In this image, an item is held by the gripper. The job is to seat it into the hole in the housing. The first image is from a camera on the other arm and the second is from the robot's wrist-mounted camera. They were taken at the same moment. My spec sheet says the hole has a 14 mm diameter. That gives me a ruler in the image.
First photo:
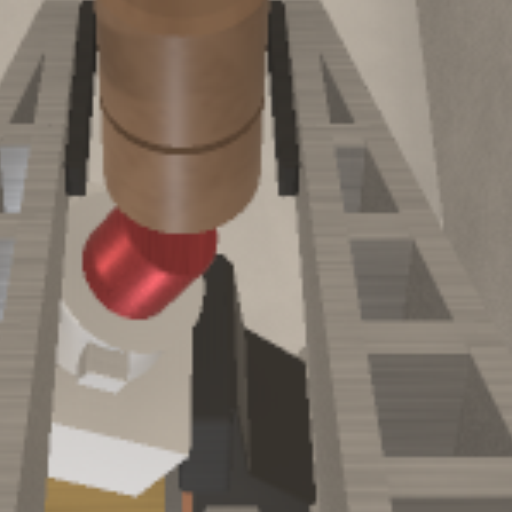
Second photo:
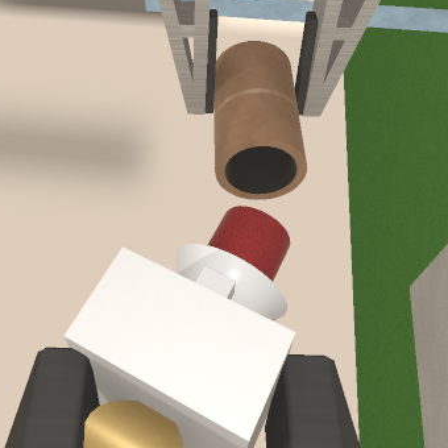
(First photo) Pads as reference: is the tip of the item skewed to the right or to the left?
right
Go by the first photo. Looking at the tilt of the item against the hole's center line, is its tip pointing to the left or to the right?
right
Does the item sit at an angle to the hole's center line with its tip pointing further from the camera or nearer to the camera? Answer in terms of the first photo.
nearer
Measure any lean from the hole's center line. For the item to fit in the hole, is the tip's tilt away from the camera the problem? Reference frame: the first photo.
No
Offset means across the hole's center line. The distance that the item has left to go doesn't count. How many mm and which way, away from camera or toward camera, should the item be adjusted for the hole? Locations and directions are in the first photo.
1.5 mm toward the camera.
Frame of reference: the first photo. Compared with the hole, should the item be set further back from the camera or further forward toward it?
Further forward
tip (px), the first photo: (172, 225)
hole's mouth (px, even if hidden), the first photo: (182, 167)
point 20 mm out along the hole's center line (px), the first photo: (182, 274)
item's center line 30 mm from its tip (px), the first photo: (70, 327)
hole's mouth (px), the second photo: (260, 171)
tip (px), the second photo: (258, 228)
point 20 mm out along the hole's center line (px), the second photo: (268, 259)
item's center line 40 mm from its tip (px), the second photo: (146, 441)
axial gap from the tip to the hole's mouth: 12.4 mm
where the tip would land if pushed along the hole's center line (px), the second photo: (254, 176)
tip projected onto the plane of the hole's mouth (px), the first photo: (172, 157)
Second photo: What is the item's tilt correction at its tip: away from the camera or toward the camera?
The tip needs 3° away from the camera.
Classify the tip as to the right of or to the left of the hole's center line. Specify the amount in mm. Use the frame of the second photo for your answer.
left, 1.4 mm
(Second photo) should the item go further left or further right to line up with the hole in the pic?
further right
